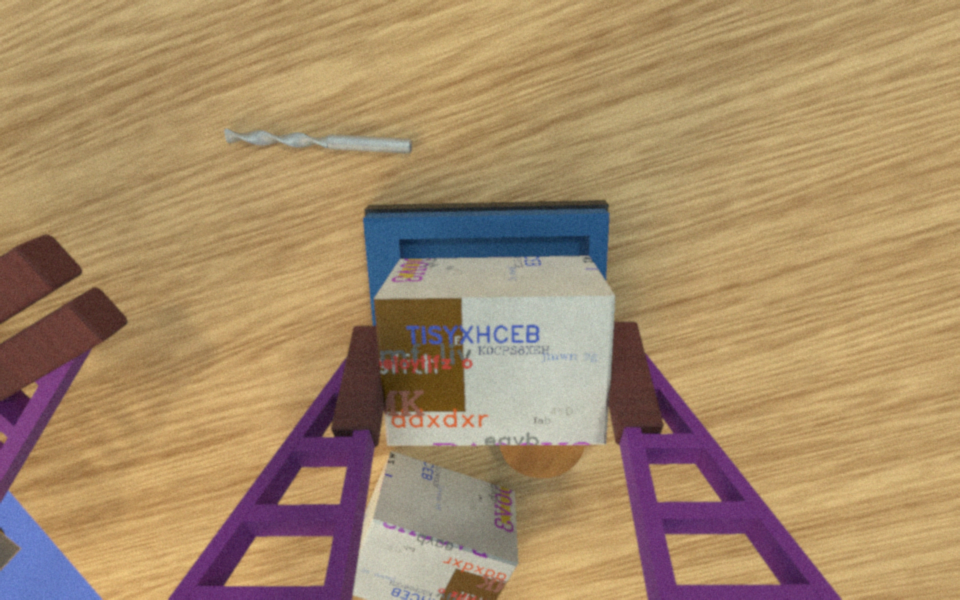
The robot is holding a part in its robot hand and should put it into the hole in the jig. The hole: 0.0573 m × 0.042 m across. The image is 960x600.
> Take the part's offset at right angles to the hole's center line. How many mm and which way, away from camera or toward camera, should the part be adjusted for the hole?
1.0 mm toward the camera.
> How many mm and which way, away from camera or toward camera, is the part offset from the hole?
1.0 mm away from the camera.
